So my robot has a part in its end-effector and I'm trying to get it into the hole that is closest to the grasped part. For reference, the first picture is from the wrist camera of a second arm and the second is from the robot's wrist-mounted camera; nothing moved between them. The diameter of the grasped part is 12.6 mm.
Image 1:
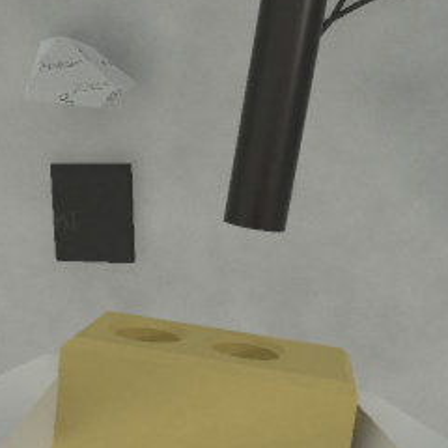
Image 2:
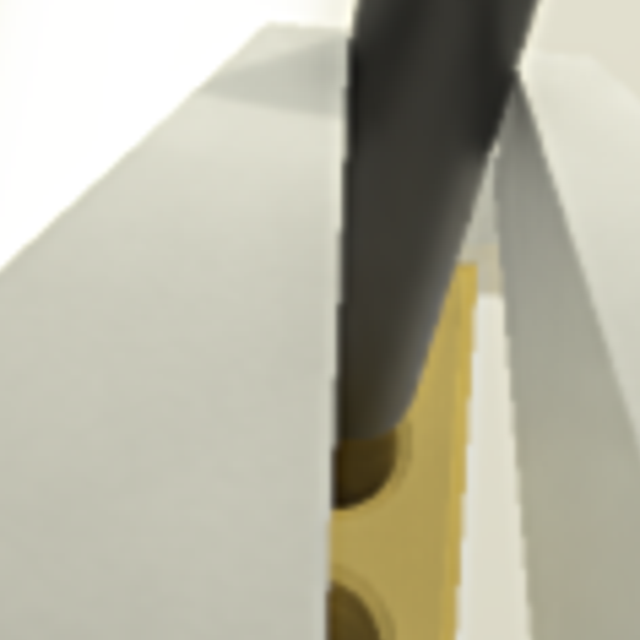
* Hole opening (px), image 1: (246, 346)
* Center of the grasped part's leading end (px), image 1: (254, 225)
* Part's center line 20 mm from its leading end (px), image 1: (271, 126)
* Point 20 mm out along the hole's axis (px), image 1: (258, 251)
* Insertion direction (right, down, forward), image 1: [-0.12, 0.98, 0.14]
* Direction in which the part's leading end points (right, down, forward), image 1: [-0.16, 0.97, 0.16]
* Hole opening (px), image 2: (335, 438)
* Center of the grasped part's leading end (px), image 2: (353, 375)
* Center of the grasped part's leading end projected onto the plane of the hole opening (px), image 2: (336, 454)
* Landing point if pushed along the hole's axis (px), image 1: (238, 345)
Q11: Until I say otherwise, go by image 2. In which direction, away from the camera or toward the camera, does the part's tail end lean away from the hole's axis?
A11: Away
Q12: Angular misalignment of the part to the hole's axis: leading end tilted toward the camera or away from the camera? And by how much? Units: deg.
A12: Toward, 3°
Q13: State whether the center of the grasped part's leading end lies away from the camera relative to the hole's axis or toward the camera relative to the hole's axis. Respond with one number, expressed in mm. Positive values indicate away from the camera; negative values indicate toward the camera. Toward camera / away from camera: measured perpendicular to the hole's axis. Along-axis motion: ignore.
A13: -1.6
